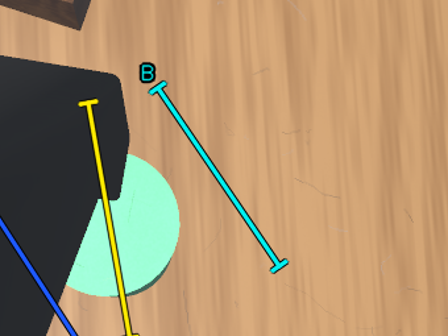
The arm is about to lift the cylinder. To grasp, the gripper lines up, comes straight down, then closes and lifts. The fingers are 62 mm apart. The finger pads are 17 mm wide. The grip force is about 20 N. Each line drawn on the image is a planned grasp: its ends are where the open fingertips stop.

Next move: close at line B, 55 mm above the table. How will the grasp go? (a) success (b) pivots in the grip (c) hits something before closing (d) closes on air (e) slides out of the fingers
d
